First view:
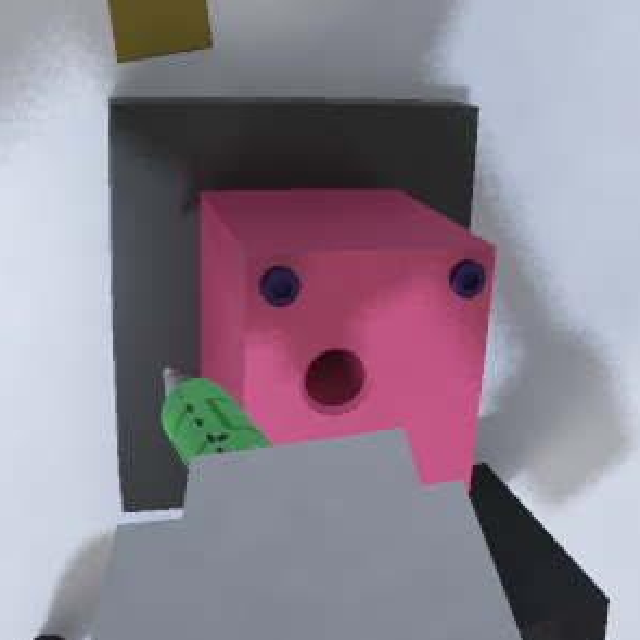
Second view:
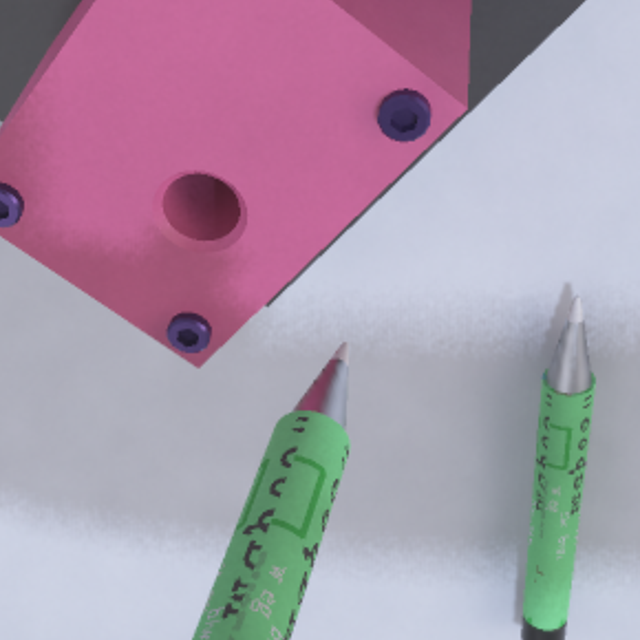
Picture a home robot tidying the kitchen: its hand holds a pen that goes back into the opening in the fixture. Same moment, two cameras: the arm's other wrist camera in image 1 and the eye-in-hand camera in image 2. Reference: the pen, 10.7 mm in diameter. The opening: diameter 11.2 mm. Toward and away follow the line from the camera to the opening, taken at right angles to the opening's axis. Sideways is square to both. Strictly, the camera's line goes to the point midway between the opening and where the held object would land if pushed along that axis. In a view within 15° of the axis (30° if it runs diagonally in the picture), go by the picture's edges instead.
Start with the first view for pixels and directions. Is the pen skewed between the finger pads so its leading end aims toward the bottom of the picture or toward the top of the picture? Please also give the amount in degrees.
down, 4°

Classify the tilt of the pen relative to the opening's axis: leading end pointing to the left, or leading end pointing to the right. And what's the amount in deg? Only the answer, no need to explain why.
left, 7°

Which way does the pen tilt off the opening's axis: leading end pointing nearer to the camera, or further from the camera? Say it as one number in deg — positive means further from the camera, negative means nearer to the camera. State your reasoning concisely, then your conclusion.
If it were straight, the pen would be seen about 23° from end-on
It's seen about 21° from end-on
Its rear end leans 23 - 21 = 2° nearer to the camera, so its leading end points further from the camera
Answer: 2

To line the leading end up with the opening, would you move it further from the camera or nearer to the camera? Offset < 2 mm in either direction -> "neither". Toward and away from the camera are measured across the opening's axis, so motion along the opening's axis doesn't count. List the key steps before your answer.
The first view: leading end at (167, 370), opening at (337, 380)
The second view: leading end at (345, 344), opening at (199, 212)
Let g be the gap along the axis, d the offset away from the first view's camera, and s the offset to the right in the first view
s ≈ -25.1 mm
In the first view it looks -17.9 mm out along the axis: 0.48 g + 0.87 d + 0.14 s = -17.9
In the second view it looks 11.6 mm out along the axis: 0.57 g - 0.82 d + 0.09 s = 11.6
Solving: g = 0.3 mm, d = -16.7 mm
Answer: further
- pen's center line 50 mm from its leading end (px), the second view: (254, 601)
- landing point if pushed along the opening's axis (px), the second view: (345, 343)
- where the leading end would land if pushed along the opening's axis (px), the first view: (167, 370)
